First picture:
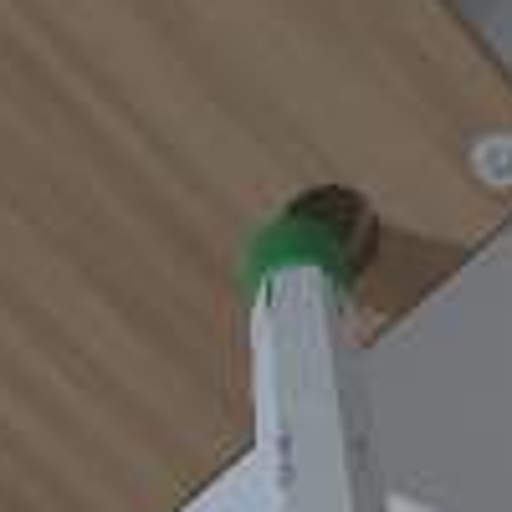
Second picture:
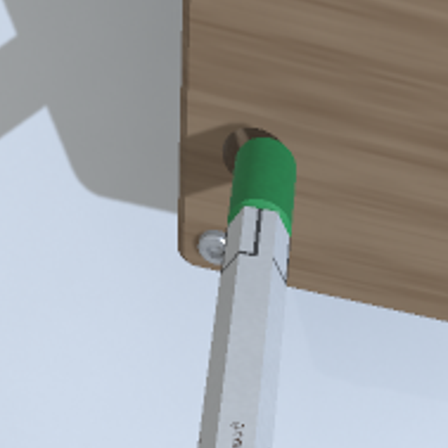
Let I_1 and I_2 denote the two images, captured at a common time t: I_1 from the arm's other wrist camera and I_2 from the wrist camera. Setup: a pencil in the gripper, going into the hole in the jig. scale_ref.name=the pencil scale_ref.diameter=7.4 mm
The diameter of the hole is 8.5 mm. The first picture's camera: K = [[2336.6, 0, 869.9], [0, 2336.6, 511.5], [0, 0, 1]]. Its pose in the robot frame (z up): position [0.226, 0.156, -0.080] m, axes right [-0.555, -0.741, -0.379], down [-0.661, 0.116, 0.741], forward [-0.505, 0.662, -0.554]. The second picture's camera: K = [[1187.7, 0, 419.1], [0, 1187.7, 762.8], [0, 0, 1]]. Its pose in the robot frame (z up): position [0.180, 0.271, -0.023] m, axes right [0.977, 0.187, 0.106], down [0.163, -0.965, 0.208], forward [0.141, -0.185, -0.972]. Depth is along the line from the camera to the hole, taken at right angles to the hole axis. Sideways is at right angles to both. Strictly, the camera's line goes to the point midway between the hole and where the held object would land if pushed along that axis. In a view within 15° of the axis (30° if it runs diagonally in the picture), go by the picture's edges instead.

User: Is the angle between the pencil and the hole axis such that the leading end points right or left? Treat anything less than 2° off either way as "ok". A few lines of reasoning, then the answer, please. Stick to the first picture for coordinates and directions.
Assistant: Leading end at (295, 259)
50 mm back along its center line: (321, 483)
If it were straight, that would be at (416, 472)
The difference has a component of 87.4 px left
At about 16.64 px/mm, that's 87.4 / 16.64 = 5.3 mm
Its rear end leans asin(5.3 / 50) = 6° that way, so its leading end points right
Answer: right
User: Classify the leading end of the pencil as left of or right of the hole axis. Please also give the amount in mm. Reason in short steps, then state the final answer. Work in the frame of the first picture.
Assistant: Leading end at (295, 259), hole at (330, 236)
Gap along the axis ≈ 4.0 mm
Pushed straight in, it lands at (288, 246)
Its miss has a component of 41.7 px left
Scale that way ≈ 12.41 px/mm
Offset = 41.7 / 12.41 = 3.4 mm
Answer: left, 3.4 mm
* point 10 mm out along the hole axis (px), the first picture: (351, 268)
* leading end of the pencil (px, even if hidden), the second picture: (266, 161)
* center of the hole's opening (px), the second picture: (256, 158)
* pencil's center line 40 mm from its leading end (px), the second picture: (241, 391)
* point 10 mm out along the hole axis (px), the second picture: (244, 213)
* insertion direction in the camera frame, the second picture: [0.09, -0.89, 0.44]
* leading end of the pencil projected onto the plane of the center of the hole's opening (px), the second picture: (271, 140)
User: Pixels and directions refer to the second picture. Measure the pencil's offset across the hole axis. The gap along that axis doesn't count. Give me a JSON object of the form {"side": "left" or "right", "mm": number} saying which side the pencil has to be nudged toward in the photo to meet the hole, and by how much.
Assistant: {"side": "left", "mm": 1.3}
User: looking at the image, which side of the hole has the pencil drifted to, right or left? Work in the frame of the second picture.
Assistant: right
